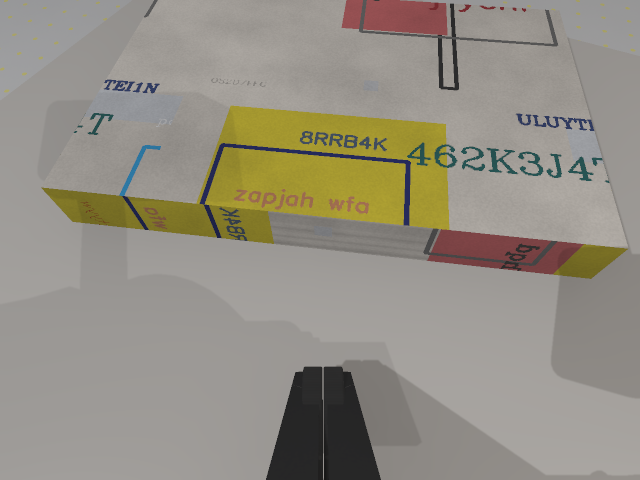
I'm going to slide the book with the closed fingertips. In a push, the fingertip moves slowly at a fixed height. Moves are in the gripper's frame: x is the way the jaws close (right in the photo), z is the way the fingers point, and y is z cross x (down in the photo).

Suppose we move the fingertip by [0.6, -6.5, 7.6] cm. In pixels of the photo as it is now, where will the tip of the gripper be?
[336, 118]

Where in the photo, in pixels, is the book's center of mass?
[339, 105]

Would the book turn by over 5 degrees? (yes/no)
no
